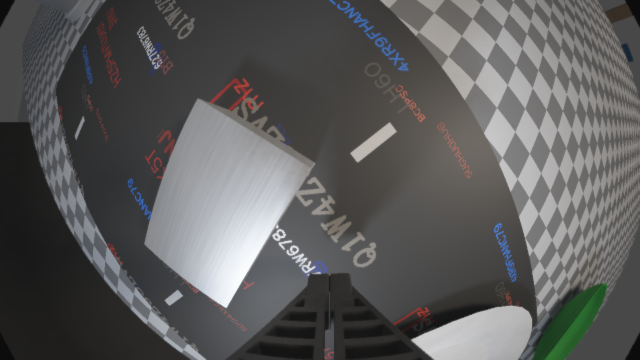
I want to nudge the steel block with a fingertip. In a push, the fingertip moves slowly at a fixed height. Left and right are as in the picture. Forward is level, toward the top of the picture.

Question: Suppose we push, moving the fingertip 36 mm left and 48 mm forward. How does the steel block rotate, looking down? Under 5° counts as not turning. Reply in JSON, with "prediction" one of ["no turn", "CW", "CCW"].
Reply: {"prediction": "CCW"}

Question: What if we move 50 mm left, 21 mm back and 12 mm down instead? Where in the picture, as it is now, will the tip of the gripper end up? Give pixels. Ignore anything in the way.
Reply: [246, 295]
